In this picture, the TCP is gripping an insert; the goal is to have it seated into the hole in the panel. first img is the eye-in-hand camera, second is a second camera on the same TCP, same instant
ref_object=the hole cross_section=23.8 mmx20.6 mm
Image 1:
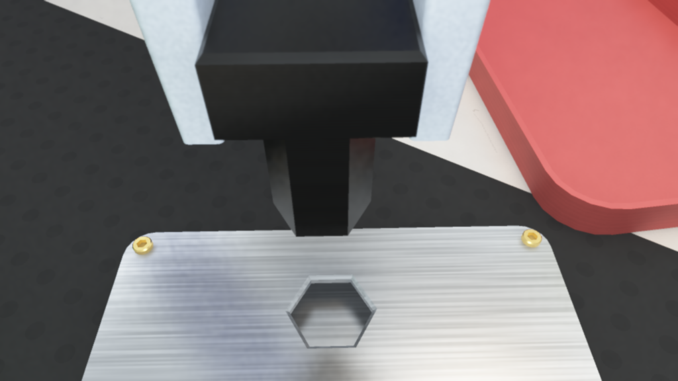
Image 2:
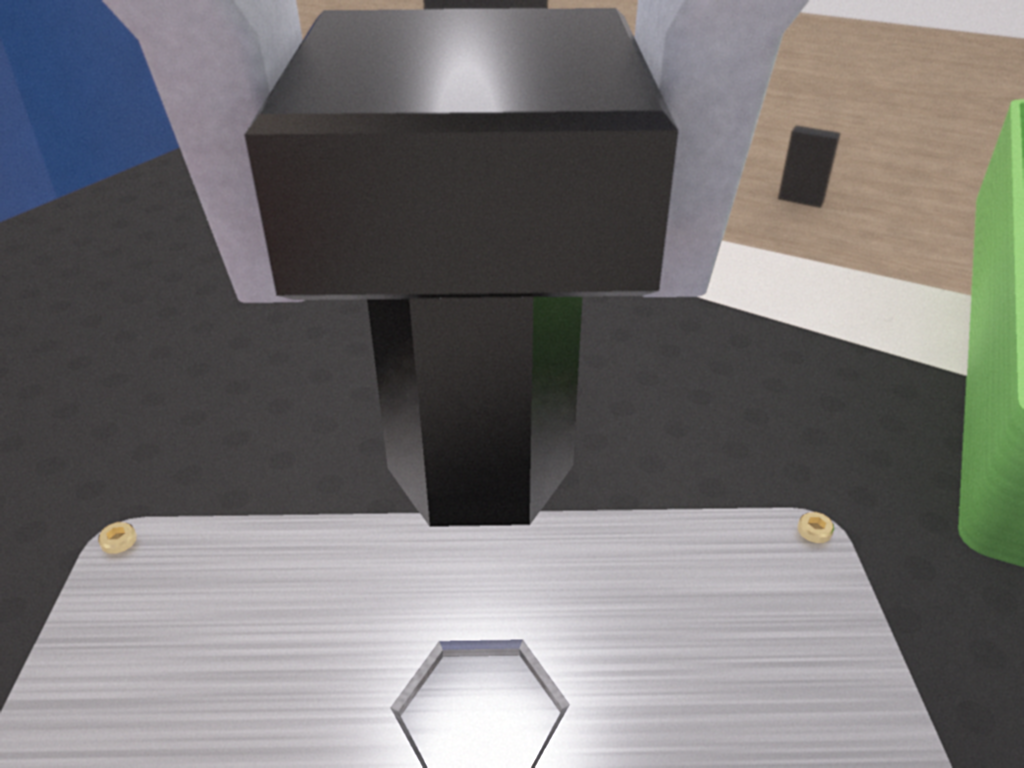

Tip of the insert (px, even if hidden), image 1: [322, 205]
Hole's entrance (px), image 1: [331, 309]
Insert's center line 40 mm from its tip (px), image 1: [314, 35]
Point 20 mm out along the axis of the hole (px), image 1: [329, 271]
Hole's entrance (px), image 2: [480, 706]
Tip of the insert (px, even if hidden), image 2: [480, 474]
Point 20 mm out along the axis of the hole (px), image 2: [476, 619]
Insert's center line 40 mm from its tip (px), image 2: [469, 122]
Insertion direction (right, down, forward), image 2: [0.00, 0.79, 0.61]
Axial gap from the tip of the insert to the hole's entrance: 45.9 mm
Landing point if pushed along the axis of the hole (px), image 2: [488, 706]
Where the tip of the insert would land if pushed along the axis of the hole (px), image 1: [327, 309]
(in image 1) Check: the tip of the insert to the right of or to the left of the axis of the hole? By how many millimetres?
Left, 1.1 mm
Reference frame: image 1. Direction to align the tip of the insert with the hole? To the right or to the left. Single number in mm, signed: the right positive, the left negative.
1.1
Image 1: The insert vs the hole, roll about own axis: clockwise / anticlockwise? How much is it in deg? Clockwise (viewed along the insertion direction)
0 degrees
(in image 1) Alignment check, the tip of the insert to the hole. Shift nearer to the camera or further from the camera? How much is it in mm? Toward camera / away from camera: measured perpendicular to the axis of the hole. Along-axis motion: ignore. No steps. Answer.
Nearer, 0.2 mm
